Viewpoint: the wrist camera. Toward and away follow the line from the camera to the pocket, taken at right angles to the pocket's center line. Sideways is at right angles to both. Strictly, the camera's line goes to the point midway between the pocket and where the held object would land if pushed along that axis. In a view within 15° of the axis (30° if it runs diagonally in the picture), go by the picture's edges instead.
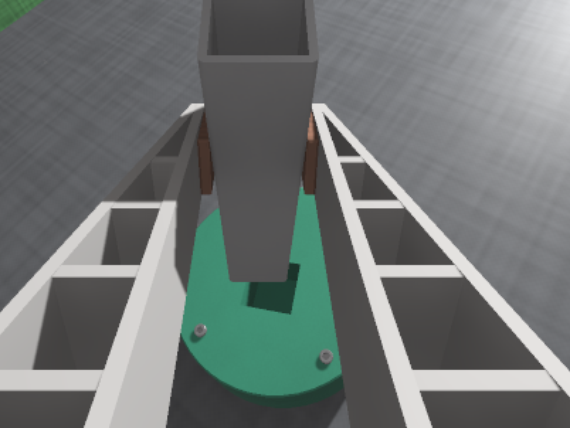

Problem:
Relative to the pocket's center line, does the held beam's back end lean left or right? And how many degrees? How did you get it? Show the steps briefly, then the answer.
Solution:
Tip at (258, 254)
50 mm back along its center line: (258, 184)
If it were straight, that would be at (227, 177)
The difference has a component of 25.9 px right
At about 3.66 px/mm, that's 25.9 / 3.66 = 7.1 mm
Its back end leans asin(7.1 / 50) = 8° that way, so its tip points left
Final answer: Right, 8°

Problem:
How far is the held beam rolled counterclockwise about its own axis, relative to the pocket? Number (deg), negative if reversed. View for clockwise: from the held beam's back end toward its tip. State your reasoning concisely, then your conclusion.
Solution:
Across its tip, its midline runs from (229, 254) to (286, 254)
Matched to the pocket, that would run from (230, 247) to (285, 260)
So it's rolled about 13° counterclockwise
Final answer: 13

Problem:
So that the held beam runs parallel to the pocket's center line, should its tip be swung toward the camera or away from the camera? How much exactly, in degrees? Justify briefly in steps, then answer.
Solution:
Tip at (258, 254)
50 mm back along its center line: (258, 184)
If it were straight, that would be at (227, 177)
The difference has a component of 15.9 px toward the camera
At about 3.01 px/mm, that's 15.9 / 3.01 = 5.3 mm
Its back end leans asin(5.3 / 50) = 6° that way, so its tip points away from the camera
Final answer: Toward, 6°

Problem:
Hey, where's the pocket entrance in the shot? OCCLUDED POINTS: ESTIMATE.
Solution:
(270, 284)

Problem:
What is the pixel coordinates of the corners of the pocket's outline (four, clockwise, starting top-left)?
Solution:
(252, 256), (300, 264), (290, 314), (240, 305)

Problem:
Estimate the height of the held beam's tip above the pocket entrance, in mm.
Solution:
29.3 mm

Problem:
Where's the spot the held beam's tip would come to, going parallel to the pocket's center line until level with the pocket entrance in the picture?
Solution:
(270, 284)
